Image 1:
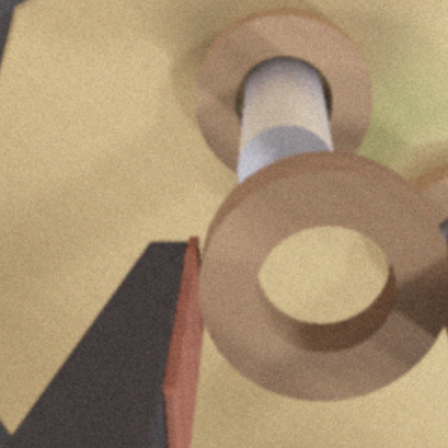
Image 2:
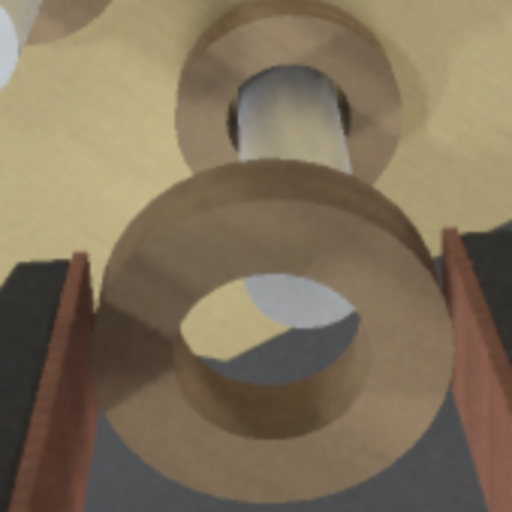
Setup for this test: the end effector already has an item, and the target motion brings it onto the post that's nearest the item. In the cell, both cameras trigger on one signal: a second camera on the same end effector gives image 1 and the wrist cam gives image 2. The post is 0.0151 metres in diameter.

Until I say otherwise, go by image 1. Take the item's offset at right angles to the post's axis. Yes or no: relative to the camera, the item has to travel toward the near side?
Yes
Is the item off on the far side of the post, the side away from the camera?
Yes
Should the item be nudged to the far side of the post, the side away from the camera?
No
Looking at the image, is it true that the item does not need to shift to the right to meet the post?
Yes
